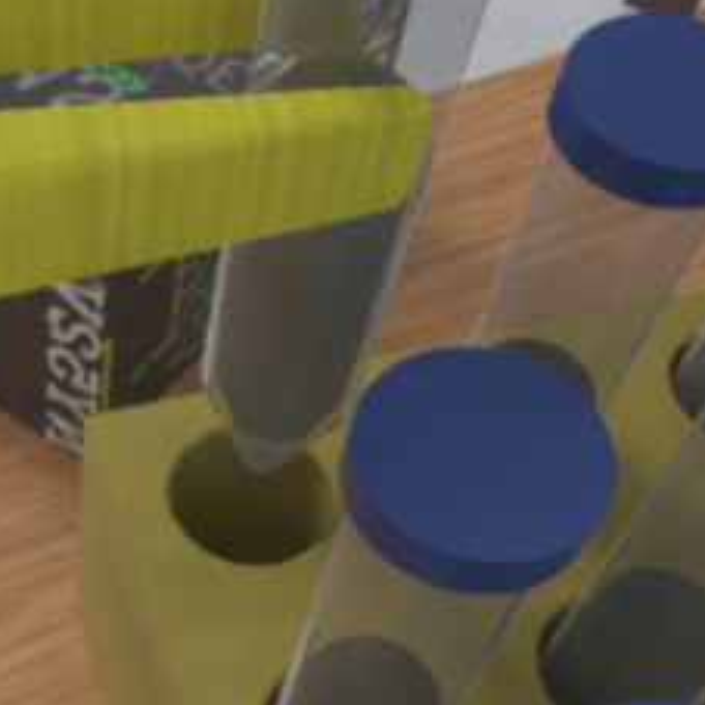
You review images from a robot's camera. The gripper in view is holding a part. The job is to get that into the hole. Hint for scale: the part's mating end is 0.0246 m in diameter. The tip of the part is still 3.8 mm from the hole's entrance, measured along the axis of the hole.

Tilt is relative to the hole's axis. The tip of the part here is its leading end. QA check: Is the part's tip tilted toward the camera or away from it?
The tip is tilted 2.1° away from the camera.
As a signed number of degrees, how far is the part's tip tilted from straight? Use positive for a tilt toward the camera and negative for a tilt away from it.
-2.1°
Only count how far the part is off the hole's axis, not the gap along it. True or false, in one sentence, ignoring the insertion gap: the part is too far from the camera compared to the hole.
True, it is too far from the camera.
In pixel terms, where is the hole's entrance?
(252, 494)
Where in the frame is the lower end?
(261, 458)
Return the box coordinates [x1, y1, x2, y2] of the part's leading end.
[243, 443, 279, 473]
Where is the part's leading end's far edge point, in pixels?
(264, 443)
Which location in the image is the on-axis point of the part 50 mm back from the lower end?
(312, 248)
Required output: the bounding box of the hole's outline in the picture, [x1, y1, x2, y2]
[170, 428, 334, 563]
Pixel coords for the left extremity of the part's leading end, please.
(243, 454)
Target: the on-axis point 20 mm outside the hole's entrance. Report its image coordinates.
(269, 419)
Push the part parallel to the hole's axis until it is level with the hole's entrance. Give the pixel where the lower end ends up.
(258, 471)
